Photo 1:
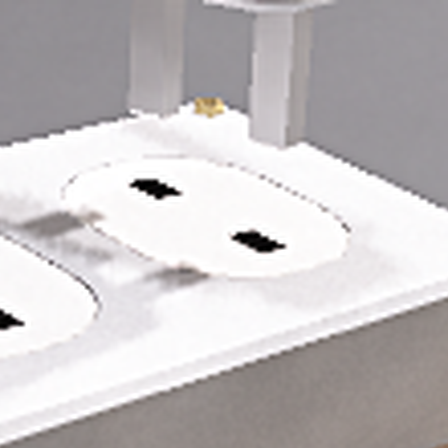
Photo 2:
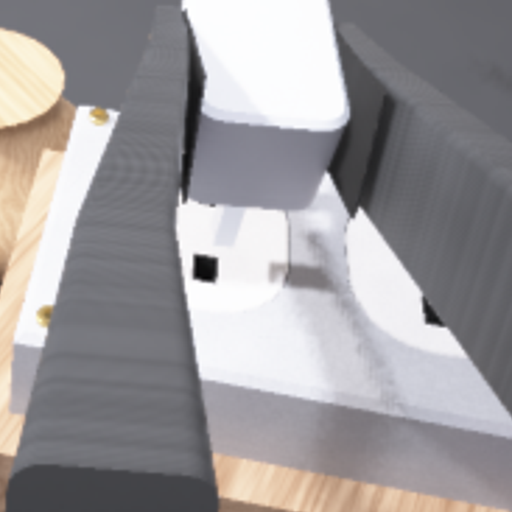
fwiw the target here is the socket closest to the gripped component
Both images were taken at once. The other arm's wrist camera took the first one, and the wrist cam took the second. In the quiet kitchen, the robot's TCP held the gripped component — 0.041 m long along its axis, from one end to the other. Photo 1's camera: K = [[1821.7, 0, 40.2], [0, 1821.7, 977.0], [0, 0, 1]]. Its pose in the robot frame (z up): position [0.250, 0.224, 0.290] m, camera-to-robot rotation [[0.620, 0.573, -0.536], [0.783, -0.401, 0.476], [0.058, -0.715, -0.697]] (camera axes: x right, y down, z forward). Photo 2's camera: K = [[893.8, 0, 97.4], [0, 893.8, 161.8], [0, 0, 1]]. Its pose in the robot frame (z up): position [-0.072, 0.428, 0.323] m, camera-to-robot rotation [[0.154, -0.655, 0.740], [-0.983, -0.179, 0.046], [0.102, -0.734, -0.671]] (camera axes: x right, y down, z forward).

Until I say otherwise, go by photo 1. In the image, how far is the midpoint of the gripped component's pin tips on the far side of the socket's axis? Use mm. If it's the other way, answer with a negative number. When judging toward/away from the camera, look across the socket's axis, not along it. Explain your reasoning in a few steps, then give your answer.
Photo 1: lower end at (213, 129), socket at (204, 214)
Photo 2: lower end at (219, 191), socket at (208, 230)
Let g be the gap along the axis, d the offset away from photo 1's camera, and s the offset to the right in photo 1
s ≈ -0.2 mm
In photo 1 it looks 10.9 mm out along the axis: 0.93 g + 0.36 d = 10.9
In photo 2 it looks 8.0 mm out along the axis: 0.71 g - 0.56 d + 0.43 s = 8.0
Solving: g = 11.6 mm, d = 0.3 mm
Answer: 0.3

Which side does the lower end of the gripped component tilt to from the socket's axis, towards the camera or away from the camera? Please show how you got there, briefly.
Lower end at (213, 129)
10 mm back along its center line: (217, 50)
If it were straight, that would be at (222, 52)
The difference has a component of 1.7 px away from the camera
At about 2.42 px/mm, that's 1.7 / 2.42 = 0.7 mm
Its upper end leans asin(0.7 / 10) = 4° that way, so its lower end points towards the camera
Answer: Towards

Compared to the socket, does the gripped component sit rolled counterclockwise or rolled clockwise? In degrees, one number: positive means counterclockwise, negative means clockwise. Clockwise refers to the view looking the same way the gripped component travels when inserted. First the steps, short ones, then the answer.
Across its lower end, its midline runs from (138, 110) to (293, 149)
Matched to the socket, that would run from (146, 108) to (285, 152)
So it's rolled about 7° counterclockwise
Answer: 7
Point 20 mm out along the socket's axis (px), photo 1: (222, 66)
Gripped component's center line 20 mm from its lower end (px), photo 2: (239, 123)
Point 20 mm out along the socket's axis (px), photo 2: (227, 160)
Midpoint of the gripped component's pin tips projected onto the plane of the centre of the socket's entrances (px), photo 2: (208, 230)
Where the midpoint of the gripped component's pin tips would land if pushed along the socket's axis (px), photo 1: (203, 213)
